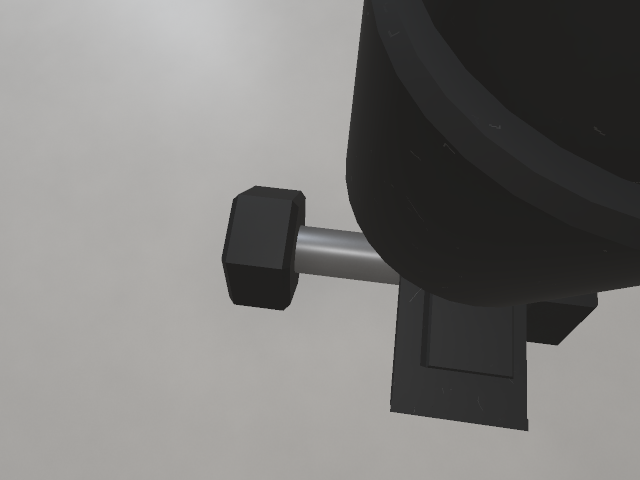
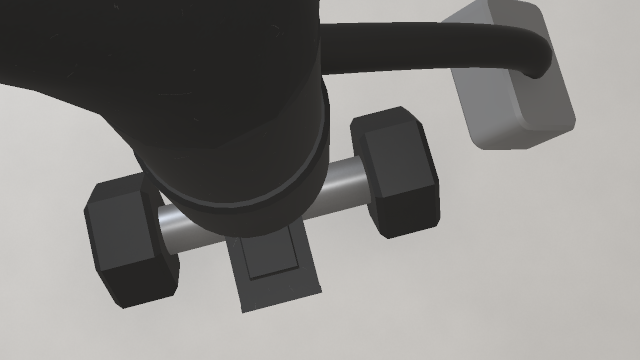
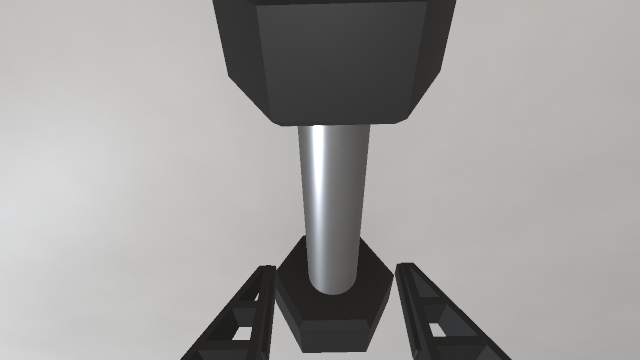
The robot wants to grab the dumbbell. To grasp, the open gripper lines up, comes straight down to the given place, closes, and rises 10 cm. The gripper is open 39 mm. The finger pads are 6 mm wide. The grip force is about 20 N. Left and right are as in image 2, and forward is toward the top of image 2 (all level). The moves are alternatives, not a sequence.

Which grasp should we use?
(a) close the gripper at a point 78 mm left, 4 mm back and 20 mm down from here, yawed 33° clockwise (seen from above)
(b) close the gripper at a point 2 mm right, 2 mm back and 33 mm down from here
(b)

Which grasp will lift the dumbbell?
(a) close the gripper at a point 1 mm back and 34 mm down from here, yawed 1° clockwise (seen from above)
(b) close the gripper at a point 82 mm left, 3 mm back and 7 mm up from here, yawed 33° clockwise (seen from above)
(a)

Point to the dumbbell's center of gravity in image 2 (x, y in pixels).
(265, 204)
